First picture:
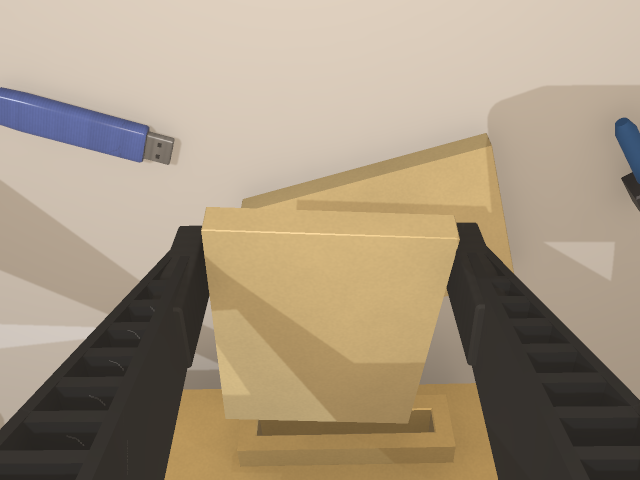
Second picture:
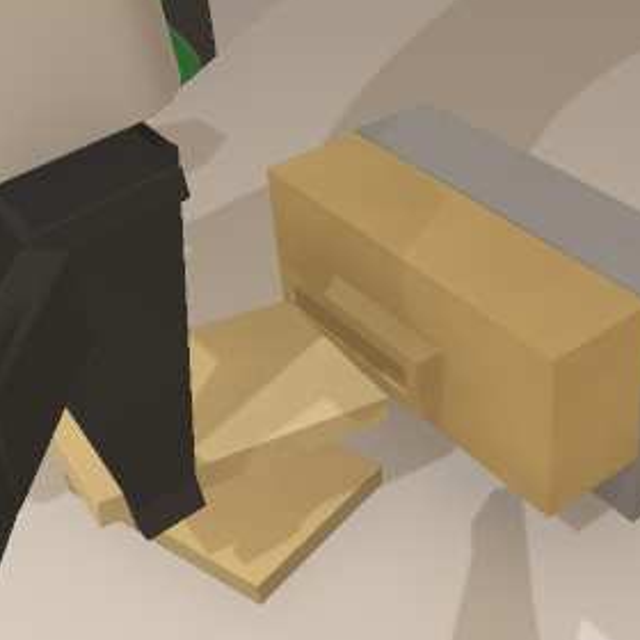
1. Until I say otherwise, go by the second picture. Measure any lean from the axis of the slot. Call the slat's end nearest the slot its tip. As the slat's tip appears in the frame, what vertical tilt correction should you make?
Tip tilted up
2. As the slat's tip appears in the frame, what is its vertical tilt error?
Tip tilted down
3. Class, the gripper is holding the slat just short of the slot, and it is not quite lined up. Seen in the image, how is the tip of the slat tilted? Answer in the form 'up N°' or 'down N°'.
down 8°
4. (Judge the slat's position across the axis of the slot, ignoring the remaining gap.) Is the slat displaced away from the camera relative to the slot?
No
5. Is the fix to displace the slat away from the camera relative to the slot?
Yes
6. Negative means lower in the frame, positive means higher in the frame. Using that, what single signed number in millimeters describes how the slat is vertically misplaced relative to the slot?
-3 mm
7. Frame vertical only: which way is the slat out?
Toward the bottom
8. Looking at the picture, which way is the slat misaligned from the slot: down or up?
Down
